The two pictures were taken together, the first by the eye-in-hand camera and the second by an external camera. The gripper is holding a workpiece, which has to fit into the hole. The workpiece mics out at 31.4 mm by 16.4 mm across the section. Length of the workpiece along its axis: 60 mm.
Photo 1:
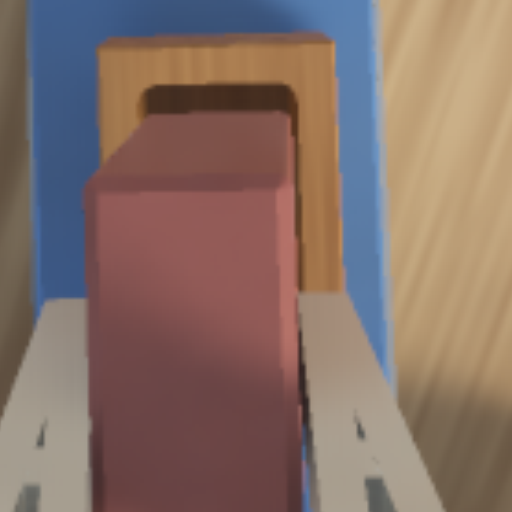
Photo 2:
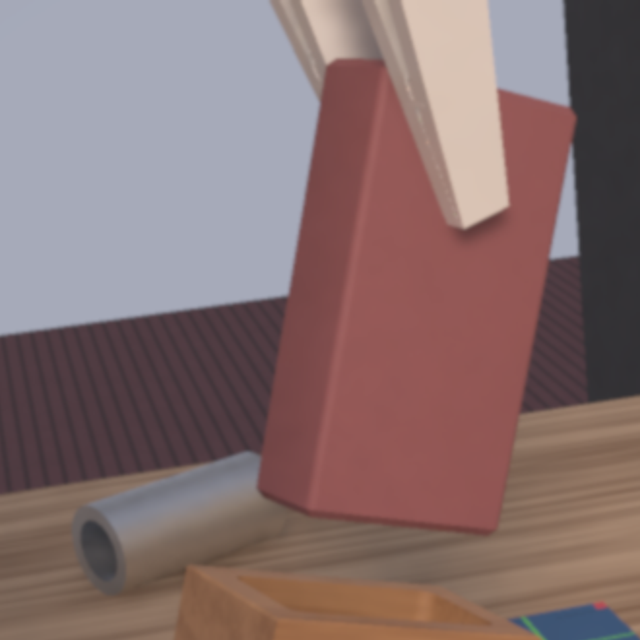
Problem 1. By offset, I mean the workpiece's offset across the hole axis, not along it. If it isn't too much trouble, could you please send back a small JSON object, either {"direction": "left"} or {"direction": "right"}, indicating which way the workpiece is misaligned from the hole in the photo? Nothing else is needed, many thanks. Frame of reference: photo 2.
{"direction": "left"}
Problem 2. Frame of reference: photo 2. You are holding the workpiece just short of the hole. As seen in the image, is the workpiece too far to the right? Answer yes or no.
No
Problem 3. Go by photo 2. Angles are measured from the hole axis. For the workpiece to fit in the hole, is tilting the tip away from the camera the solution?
Yes
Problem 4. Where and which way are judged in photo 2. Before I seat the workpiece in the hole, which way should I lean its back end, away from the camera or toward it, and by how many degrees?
Toward the camera, by 2 degrees.
